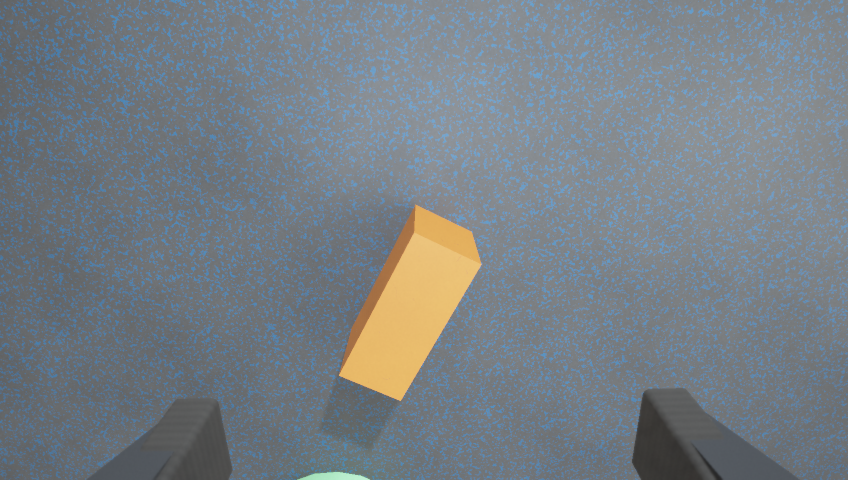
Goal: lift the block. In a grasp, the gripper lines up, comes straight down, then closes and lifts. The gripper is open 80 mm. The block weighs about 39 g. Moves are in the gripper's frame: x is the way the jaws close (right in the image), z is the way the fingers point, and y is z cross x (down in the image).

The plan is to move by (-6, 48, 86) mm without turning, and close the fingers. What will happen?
It slips out as the fingers close.

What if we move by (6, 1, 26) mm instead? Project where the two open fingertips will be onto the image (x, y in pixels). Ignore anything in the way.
(292, 360) and (617, 353)
